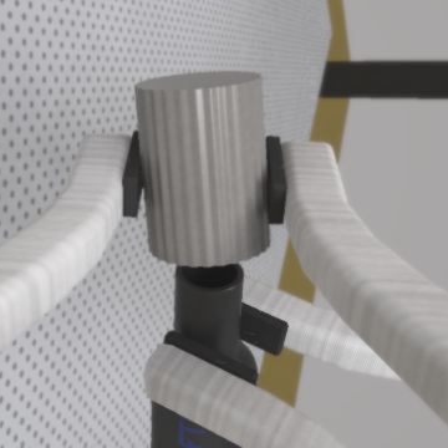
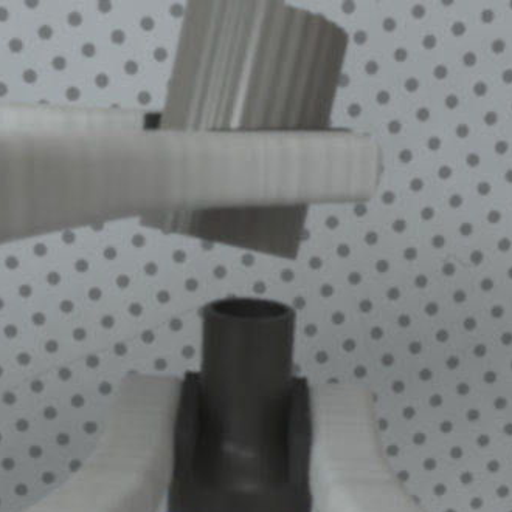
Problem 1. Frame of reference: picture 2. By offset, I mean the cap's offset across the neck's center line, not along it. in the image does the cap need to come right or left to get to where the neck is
right
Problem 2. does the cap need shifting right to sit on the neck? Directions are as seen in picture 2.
yes
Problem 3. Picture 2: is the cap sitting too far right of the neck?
no
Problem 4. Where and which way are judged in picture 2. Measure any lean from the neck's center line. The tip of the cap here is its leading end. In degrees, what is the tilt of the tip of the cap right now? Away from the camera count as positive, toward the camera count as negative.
-12°
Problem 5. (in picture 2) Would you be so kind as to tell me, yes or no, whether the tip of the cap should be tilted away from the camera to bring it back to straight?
Yes
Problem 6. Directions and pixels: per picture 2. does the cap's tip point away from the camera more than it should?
no
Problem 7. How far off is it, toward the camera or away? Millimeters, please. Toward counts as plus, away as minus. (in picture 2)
+1.5 mm
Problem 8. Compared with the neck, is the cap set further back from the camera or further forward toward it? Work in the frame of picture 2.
Further forward
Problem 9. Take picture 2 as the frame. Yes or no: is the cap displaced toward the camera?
Yes
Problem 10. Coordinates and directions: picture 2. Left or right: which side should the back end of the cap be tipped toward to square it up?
Left
